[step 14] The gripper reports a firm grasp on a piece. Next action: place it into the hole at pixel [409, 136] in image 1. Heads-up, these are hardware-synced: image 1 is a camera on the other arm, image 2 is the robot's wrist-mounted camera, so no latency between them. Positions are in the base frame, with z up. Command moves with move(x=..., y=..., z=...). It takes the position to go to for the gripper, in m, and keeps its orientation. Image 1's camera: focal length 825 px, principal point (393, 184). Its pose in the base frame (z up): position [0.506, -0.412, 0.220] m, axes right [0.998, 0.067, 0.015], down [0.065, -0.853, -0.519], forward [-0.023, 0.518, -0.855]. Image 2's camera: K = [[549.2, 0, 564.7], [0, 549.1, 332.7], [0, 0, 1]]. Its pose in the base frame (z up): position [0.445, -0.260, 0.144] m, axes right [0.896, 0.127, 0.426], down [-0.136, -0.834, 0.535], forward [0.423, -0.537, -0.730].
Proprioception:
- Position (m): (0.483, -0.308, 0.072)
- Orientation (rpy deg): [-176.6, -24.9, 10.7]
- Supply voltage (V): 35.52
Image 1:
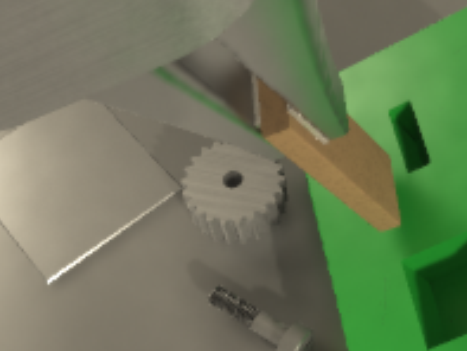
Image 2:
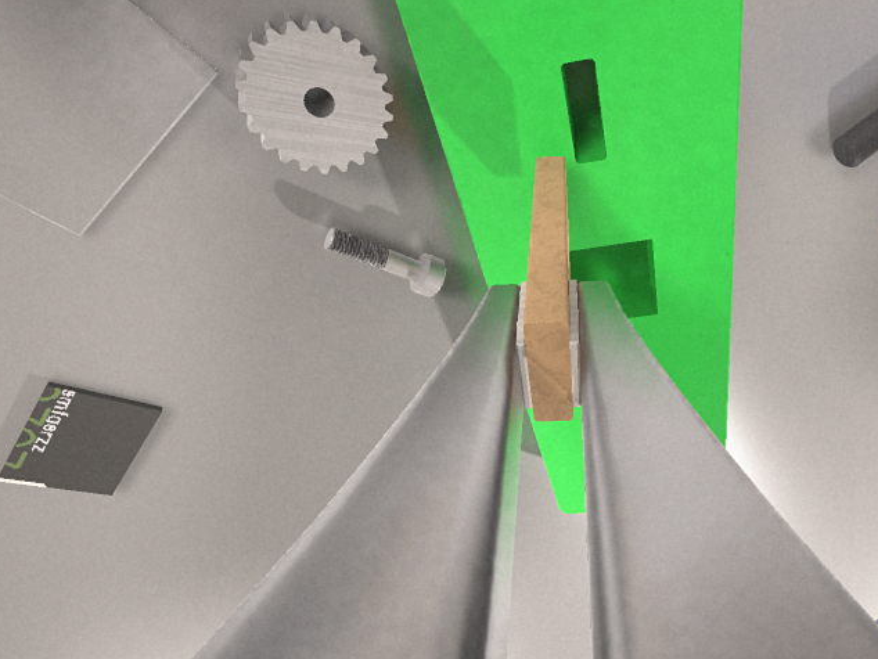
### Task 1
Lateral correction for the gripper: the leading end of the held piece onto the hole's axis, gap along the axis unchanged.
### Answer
move(x=0.486, y=-0.290, z=0.076)
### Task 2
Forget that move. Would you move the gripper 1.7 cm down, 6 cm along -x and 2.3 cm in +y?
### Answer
move(x=0.423, y=-0.285, z=0.055)
